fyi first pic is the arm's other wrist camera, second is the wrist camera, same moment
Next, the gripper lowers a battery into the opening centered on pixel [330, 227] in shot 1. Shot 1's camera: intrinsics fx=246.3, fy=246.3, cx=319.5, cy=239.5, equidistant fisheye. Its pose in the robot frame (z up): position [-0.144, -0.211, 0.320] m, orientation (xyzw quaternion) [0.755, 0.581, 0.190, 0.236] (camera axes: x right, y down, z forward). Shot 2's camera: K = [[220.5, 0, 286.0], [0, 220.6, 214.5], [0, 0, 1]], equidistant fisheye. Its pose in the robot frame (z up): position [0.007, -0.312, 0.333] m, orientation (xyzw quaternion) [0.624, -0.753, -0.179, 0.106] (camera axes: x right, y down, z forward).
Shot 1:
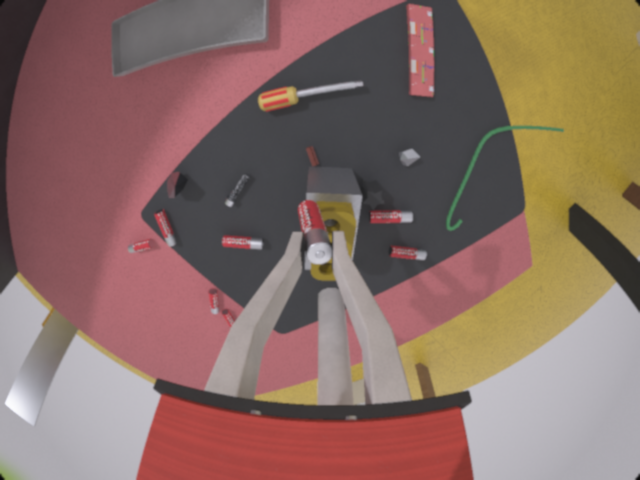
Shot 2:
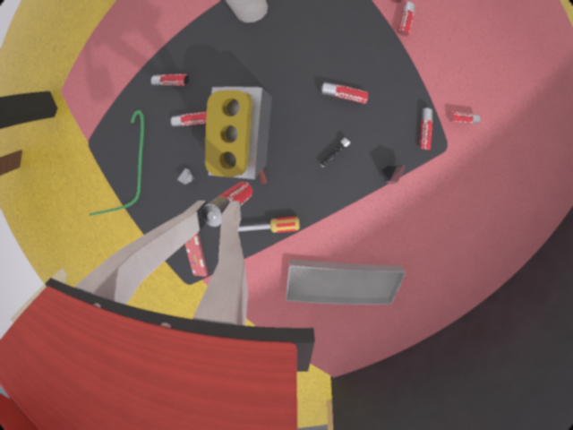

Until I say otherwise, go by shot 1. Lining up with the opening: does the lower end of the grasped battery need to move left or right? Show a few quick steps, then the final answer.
Tip at [308, 209], opening at [330, 227]
Gap along the axis ≈ 13.0 mm
Pushed straight in, it lands at [308, 202]
Its miss has a component of 21.4 px left
Scale that way ≈ 1.04 px/mm
Offset = 21.4 / 1.04 = 20.6 mm
So: Right

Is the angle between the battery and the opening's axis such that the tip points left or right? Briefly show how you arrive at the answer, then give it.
Tip at [308, 209]
50 mm back along its center line: [316, 241]
If it were straight, that would be at [306, 241]
The difference has a component of 10.4 px right
At about 1.39 px/mm, that's 10.4 / 1.39 = 7.5 mm
Its tail end leans asin(7.5 / 50) = 9° that way, so its tip points left
So: Left

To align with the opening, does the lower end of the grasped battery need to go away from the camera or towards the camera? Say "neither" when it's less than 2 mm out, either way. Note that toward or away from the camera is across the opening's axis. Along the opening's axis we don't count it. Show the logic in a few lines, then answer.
Shot 1: tip at [308, 209], opening at [330, 227]
Shot 2: tip at [244, 190], opening at [227, 160]
Let g be the gap along the axis, d the offset away from shot 1's camera, and s the offset to the right in shot 1
s ≈ -20.6 mm
In shot 1 it looks -17.9 mm out along the axis: 0.54 g + 0.84 d + 0.07 s = -17.9
In shot 2 it looks -0.2 mm out along the axis: 0.36 g - 0.43 d + 0.83 s = -0.2
Solving: g = 13.3 mm, d = -28.2 mm
So: Away
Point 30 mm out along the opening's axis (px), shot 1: [332, 245]
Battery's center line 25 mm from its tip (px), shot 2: [233, 198]
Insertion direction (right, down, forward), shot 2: [0.06, -0.40, 0.91]
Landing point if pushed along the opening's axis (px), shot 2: [247, 186]

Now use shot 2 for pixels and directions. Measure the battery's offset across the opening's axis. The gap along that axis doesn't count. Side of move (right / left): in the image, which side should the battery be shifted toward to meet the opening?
Left

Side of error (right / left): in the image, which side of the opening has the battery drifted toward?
Right
